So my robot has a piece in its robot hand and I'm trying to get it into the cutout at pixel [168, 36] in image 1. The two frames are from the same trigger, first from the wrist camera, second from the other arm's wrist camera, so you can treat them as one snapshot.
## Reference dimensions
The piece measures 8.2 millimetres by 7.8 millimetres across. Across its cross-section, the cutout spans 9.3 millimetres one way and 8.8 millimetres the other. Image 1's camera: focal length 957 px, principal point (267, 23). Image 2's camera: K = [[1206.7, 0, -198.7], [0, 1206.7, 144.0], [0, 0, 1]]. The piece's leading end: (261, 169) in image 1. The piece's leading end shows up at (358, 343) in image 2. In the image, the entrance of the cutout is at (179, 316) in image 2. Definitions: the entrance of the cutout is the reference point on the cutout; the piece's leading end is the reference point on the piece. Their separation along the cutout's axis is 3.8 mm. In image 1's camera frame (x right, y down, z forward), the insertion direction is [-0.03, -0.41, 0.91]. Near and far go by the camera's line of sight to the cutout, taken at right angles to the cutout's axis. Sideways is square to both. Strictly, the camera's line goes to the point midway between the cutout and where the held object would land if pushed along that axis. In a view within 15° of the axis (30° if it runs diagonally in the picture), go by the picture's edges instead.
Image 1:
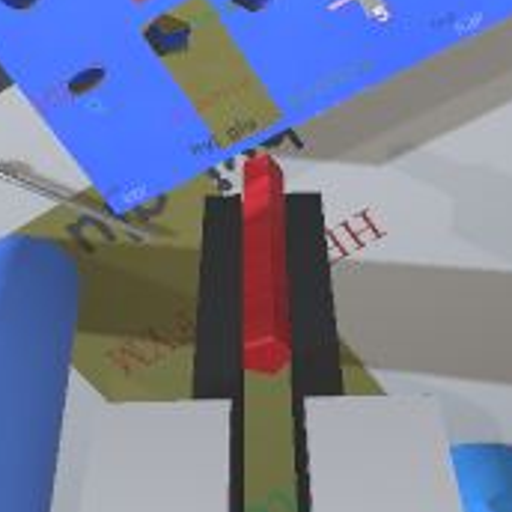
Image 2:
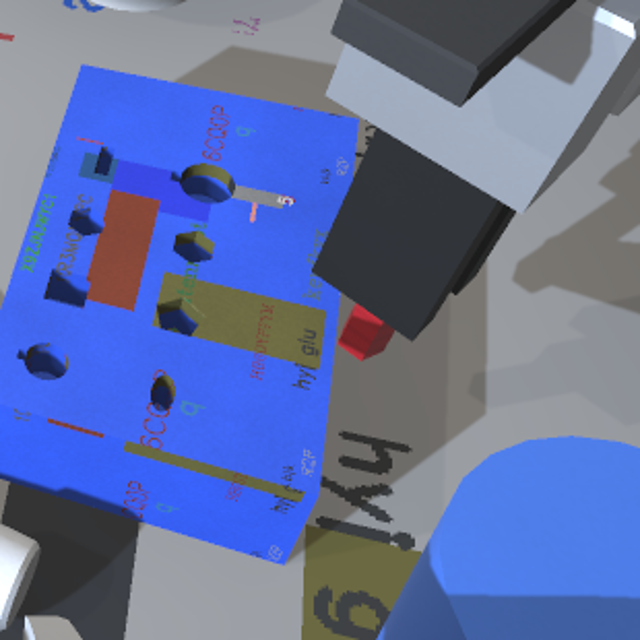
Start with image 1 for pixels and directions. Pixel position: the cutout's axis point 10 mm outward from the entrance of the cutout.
(164, 59)
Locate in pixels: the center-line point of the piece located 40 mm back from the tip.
(264, 313)
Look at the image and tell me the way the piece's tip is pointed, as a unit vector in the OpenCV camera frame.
[-0.02, -0.44, 0.90]
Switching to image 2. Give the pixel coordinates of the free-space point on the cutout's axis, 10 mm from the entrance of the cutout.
(187, 286)
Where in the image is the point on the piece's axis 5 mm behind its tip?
(366, 328)
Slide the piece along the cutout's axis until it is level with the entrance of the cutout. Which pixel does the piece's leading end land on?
(353, 354)
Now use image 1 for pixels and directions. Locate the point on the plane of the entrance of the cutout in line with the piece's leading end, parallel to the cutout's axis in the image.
(261, 159)
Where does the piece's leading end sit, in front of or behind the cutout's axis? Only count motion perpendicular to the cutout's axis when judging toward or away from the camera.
Behind
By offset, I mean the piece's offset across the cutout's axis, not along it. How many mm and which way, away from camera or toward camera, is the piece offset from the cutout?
26.5 mm away from the camera.
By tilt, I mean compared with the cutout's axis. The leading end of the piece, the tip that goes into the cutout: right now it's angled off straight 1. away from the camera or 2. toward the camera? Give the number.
2
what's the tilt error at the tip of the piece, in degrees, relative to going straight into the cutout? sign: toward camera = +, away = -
+2.3°
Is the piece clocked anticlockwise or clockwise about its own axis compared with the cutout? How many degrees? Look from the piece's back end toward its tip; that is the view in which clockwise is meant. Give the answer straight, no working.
Clockwise, 28.7°
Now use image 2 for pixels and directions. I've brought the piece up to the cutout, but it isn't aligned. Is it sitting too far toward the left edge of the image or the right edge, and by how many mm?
The right edge, 32.0 mm
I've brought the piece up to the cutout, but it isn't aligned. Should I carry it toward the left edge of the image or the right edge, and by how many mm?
The left edge, 32.0 mm
